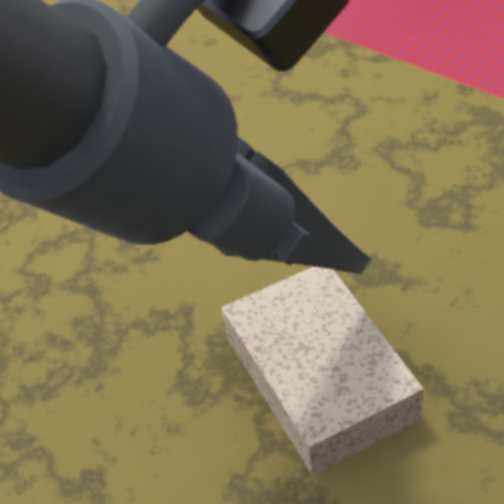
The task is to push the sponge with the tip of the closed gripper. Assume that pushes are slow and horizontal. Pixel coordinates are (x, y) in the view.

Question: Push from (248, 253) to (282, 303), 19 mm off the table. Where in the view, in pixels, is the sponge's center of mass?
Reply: (319, 362)

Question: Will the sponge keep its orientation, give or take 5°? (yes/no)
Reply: yes
